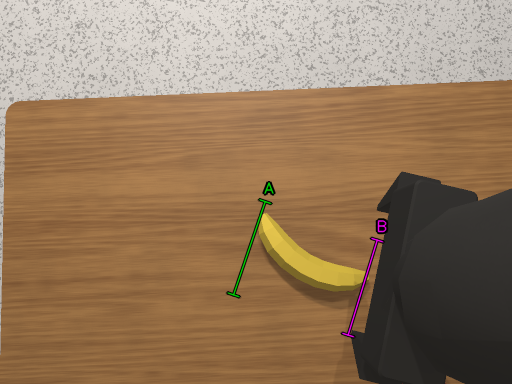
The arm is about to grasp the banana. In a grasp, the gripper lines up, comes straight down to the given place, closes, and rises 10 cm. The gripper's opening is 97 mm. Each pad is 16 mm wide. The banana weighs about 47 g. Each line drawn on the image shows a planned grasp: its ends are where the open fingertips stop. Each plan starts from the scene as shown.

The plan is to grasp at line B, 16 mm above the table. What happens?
It slips out as the fingers close.

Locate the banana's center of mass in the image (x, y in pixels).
(306, 261)

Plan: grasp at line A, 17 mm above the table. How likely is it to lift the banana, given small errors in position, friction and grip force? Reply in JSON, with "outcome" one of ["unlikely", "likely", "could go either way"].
{"outcome": "unlikely"}
